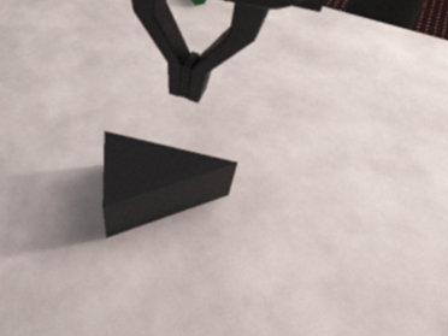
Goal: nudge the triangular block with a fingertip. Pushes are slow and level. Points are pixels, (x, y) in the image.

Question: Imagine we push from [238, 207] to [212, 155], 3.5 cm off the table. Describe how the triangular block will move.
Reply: It slides, and turns counterclockwise by about 25° (seen from above).
